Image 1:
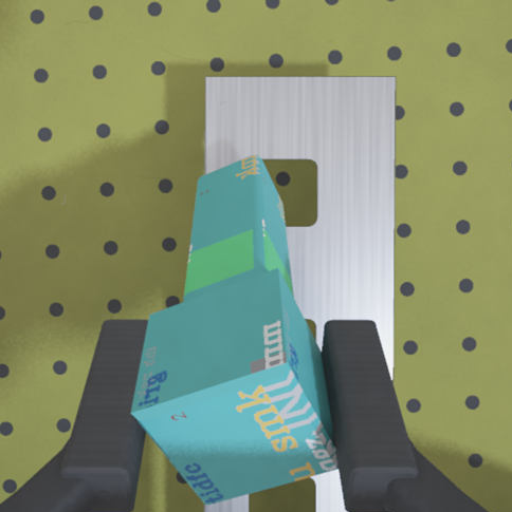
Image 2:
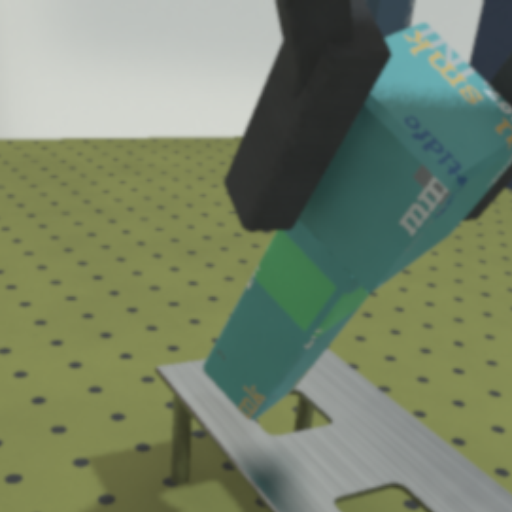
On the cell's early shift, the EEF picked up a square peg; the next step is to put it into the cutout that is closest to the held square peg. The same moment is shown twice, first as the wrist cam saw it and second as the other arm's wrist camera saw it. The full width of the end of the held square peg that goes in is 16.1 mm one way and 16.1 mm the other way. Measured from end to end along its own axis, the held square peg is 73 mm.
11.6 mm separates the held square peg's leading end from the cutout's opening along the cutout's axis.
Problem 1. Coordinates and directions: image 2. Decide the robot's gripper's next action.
Swing the square peg's rear end 17° left and 29° away from the camera, pivoting on its tip. Roll it 24° clockwise, as seen from its rear end. Move the square peg 8.6 mm right and 6.8 mm away from the camera. Then guide it straight in.
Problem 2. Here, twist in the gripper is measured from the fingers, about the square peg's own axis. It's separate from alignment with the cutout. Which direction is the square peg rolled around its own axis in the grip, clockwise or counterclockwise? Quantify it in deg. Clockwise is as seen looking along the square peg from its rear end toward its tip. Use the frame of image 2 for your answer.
24° counterclockwise
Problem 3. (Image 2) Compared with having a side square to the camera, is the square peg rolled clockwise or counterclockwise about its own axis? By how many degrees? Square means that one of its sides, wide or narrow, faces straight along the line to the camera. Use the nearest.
16° clockwise
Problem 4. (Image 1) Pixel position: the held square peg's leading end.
(240, 193)
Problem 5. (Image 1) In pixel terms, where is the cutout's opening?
(283, 192)
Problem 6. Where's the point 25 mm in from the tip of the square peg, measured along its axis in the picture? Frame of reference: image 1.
(241, 252)
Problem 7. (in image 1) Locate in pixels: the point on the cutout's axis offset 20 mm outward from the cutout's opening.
(289, 185)
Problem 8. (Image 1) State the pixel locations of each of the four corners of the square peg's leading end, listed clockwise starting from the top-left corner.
(195, 178), (258, 152), (285, 208), (224, 232)
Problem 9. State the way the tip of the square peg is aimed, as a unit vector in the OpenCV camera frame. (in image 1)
[0.00, -0.56, 0.83]
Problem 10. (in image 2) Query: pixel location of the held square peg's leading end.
(250, 376)
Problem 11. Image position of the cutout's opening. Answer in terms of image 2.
(285, 411)
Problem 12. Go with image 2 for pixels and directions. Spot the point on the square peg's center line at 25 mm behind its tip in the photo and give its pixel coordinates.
(295, 309)
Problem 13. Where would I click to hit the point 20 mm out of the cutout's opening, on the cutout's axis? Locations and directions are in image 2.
(295, 331)
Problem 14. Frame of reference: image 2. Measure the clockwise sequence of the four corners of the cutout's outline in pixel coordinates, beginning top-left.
(234, 399), (298, 388), (336, 423), (270, 437)
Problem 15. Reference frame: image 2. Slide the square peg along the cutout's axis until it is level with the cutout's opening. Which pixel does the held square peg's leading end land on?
(246, 422)
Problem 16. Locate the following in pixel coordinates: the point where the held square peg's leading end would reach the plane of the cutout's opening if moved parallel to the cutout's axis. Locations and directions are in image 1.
(241, 197)
